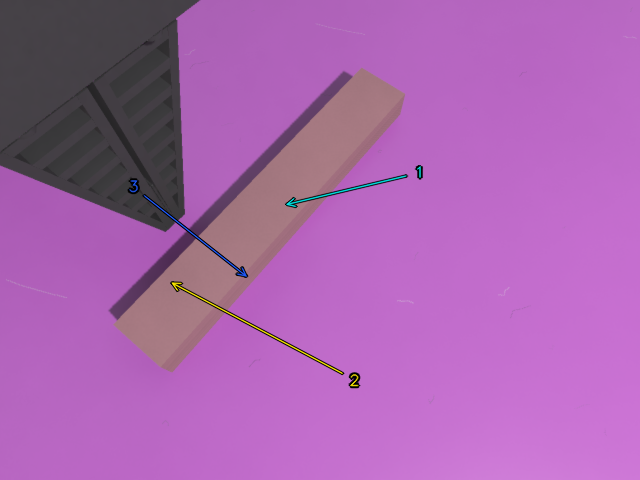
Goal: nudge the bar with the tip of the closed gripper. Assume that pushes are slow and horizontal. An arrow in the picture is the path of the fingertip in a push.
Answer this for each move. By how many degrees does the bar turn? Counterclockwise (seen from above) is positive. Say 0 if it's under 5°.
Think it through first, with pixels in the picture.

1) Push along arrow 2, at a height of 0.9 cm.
Center of mass: (276, 205)
Path: (342, 373) to (172, 283)
Looking along the push, its line passes 4.5 cm left of the center of mass.
Pushing on the left turns it clockwise.
Answer: -18
